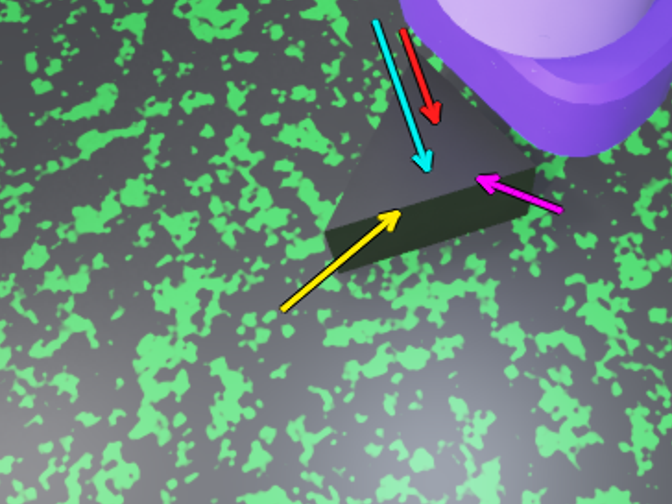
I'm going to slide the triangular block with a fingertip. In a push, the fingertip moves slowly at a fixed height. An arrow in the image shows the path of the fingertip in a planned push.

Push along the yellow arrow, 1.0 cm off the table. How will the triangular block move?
It slides along with almost no turn.
